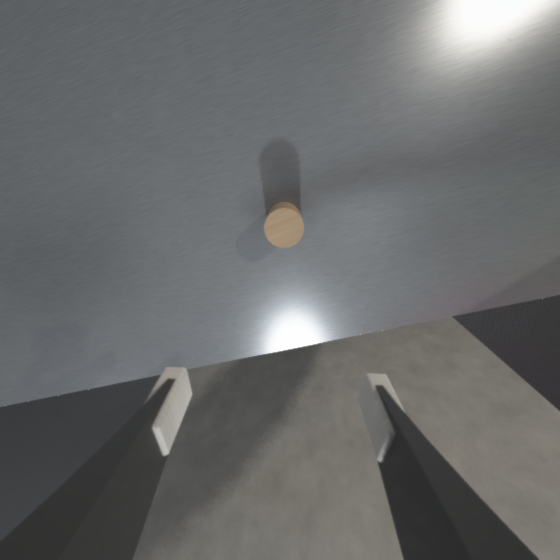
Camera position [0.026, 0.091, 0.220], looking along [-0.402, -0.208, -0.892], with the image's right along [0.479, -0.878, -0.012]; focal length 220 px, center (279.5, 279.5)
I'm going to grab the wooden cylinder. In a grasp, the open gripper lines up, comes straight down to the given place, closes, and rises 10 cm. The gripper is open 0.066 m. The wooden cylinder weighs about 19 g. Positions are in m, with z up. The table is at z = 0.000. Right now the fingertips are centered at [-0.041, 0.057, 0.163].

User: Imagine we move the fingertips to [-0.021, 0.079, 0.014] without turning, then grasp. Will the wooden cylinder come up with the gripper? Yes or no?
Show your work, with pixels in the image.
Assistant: Open fingertips: [234, 223] and [305, 225]
Their height above the table: 0.014 m
Way in: clear.
The fingers overlap it by 0.021 m from their tips.
Width at the pads: 0.033 m
Once gripped, the pads press on it head-on.
Weight: about 19 g
Center of mass: [284, 224], 0.002 m horizontally from the middle of where it's gripped
The pads can hold that.
Answer: Yes
